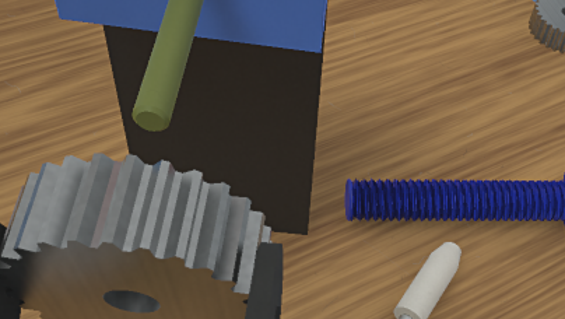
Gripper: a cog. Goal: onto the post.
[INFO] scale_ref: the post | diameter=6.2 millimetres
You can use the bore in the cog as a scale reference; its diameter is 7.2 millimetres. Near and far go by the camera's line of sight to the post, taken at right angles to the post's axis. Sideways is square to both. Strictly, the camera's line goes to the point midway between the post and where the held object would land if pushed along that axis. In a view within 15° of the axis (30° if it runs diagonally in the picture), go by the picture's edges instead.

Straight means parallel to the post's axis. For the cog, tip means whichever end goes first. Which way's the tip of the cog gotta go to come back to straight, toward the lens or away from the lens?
Away
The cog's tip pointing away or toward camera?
toward
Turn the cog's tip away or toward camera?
away
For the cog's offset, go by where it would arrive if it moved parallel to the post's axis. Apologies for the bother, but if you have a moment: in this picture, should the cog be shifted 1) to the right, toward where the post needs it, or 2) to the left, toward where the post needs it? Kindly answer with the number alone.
2
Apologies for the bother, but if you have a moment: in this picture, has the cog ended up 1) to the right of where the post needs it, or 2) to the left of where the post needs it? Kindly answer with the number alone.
1
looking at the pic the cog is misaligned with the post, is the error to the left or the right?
to the right
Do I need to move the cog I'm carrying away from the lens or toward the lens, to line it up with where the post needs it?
I need to move it away from the lens.
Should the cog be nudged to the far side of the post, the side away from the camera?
Yes
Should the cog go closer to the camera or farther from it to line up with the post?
Farther
